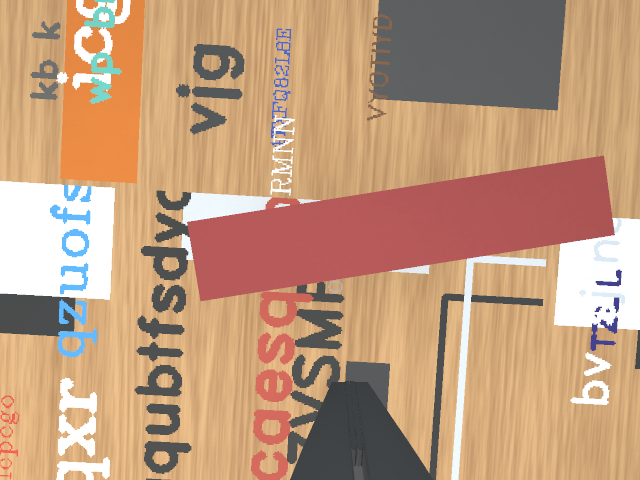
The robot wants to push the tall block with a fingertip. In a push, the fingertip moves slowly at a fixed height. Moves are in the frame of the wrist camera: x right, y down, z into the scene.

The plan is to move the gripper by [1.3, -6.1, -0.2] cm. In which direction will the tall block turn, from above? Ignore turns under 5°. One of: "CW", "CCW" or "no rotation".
CCW

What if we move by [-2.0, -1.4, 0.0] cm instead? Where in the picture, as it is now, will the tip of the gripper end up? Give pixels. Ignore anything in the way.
[286, 344]
